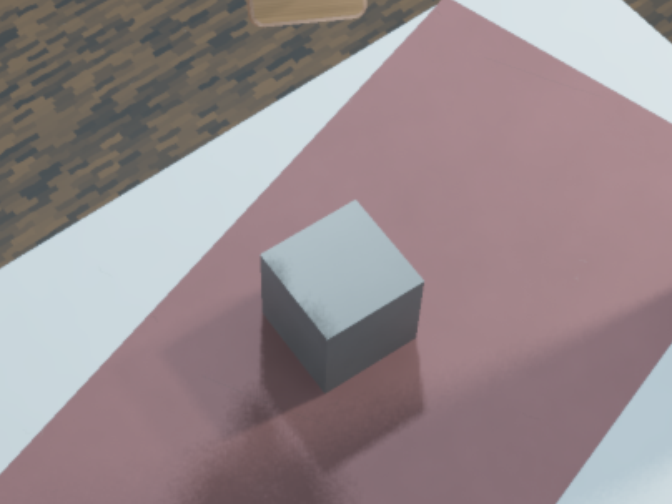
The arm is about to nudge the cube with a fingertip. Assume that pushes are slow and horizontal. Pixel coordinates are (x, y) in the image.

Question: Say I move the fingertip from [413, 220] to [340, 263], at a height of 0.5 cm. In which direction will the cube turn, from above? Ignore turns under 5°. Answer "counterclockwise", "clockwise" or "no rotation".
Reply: counterclockwise
